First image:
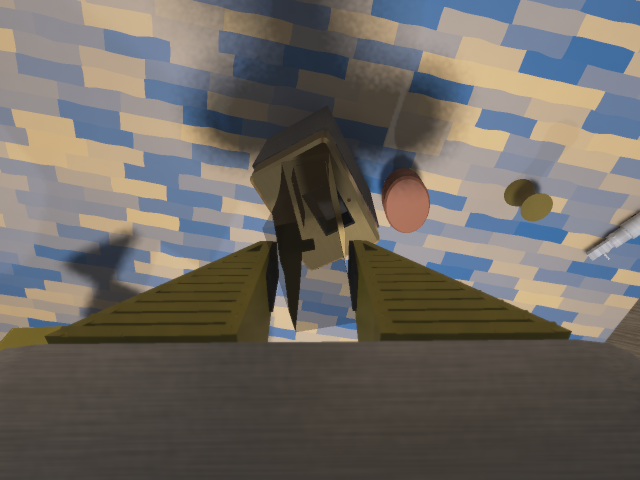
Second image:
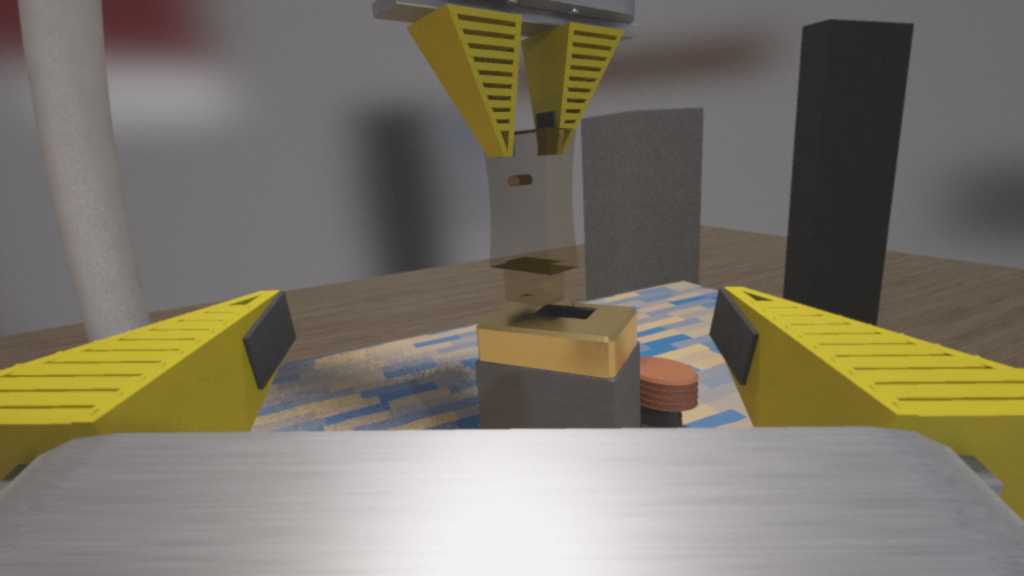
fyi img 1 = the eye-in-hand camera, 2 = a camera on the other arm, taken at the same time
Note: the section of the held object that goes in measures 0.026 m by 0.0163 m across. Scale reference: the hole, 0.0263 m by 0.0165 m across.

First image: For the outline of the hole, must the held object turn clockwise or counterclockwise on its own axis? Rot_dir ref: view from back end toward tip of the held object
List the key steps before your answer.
Across its tip, its midline runs from (300, 189) to (329, 183)
Matched to the hole, that would run from (301, 192) to (328, 179)
So it's rolled about 16° clockwise
Answer: counterclockwise
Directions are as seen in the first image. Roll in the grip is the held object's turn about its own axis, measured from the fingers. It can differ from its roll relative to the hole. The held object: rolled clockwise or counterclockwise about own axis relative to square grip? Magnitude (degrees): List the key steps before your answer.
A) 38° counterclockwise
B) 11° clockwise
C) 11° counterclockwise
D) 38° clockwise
Across its tip, its midline runs from (300, 189) to (329, 183)
Square in the fingers, that would run from (299, 186) to (329, 186)
So it's rolled about 11° counterclockwise
Answer: C
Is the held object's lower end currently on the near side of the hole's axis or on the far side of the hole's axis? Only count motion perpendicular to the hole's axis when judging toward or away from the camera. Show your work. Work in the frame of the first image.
The first image: tip at (314, 186), hole at (329, 209)
The second image: tip at (534, 300), hole at (565, 311)
Let g be the gap along the axis, d the offset away from the first image's camera, and s the offset to the right in the first image
s ≈ -8.0 mm
In the first image it looks -11.9 mm out along the axis: 0.42 g + 0.91 d + 0.04 s = -11.9
In the second image it looks 6.3 mm out along the axis: 0.95 g - 0.24 d + 0.19 s = 6.3
Solving: g = 4.5 mm, d = -14.8 mm
Answer: near side
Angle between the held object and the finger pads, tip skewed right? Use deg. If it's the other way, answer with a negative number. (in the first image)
0
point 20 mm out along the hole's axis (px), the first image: (328, 226)
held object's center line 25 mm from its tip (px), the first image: (314, 205)
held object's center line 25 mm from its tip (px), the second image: (532, 252)
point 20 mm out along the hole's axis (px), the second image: (563, 272)
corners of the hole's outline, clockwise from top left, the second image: (534, 314), (547, 304), (595, 308), (585, 318)
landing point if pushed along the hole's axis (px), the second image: (535, 308)
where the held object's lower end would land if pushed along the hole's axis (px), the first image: (315, 183)
